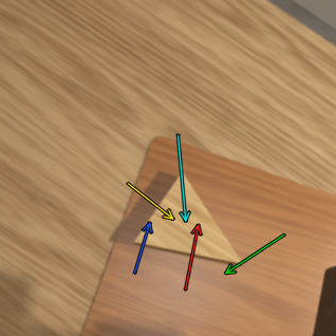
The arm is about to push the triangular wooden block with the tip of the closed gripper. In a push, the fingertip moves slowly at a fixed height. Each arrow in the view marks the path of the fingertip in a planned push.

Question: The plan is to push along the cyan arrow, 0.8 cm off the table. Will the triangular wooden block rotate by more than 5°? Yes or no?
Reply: No
